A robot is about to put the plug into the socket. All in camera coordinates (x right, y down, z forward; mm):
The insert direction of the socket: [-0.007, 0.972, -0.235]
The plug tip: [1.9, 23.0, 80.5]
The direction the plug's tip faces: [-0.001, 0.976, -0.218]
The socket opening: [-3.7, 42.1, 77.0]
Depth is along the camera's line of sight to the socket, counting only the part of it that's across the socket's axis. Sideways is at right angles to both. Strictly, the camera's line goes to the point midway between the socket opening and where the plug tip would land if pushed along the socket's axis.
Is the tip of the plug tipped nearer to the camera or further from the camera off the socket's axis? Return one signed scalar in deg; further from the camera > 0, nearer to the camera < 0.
1
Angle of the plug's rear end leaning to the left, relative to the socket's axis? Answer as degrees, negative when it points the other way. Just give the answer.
0
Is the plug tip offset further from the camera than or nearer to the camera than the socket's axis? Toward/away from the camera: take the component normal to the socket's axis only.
nearer
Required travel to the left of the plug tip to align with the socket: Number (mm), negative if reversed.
5.4
